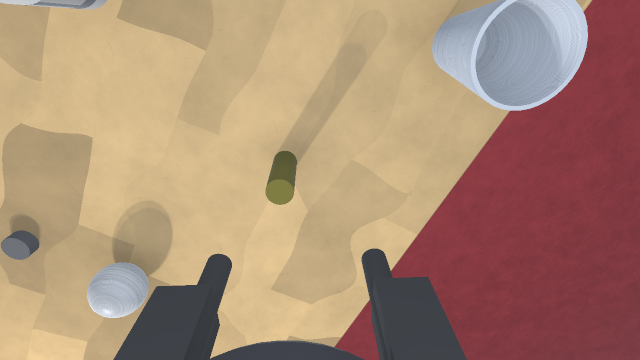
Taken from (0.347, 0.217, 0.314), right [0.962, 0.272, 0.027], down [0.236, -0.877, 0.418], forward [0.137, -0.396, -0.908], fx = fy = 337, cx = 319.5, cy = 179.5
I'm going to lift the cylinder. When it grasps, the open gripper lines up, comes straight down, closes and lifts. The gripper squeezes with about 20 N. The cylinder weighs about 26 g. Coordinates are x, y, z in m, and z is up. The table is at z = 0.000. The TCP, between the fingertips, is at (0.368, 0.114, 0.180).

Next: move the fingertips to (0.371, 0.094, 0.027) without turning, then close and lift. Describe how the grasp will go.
It's held firmly, and lifts cleanly.

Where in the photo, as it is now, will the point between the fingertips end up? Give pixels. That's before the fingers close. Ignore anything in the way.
(300, 172)
